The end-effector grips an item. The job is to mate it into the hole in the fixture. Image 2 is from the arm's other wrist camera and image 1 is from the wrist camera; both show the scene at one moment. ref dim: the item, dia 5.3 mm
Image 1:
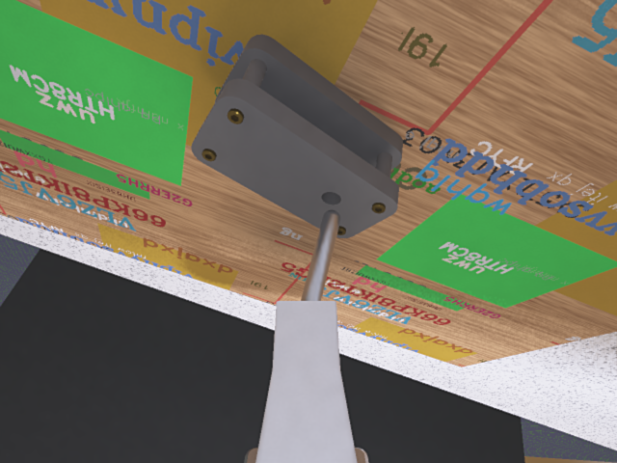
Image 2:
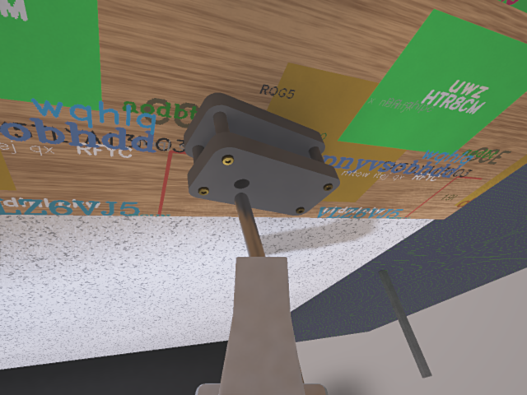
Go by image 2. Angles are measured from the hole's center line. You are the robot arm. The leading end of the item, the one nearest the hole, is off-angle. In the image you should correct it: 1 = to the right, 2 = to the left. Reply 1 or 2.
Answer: 1
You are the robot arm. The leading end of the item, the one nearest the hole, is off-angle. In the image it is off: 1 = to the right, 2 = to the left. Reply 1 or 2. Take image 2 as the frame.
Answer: 2
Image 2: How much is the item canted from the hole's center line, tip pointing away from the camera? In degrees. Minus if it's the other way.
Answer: 6
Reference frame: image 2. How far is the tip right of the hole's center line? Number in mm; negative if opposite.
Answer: -1
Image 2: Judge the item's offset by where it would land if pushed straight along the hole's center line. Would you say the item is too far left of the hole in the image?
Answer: Yes
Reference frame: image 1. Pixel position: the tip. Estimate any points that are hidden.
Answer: (333, 211)
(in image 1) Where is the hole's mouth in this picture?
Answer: (331, 198)
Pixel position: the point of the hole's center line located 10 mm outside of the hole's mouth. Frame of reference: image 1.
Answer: (325, 225)
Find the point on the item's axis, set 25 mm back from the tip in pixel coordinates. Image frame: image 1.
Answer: (313, 290)
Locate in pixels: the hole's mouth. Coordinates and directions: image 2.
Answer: (241, 184)
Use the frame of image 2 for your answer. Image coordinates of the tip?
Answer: (240, 194)
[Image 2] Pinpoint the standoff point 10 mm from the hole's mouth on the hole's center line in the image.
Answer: (246, 206)
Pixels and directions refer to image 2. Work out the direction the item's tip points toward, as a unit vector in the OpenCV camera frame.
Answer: [-0.25, -0.74, 0.62]
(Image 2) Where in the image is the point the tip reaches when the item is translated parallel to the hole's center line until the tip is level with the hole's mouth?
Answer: (238, 184)
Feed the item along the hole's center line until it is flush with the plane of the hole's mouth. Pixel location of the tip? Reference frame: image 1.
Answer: (335, 199)
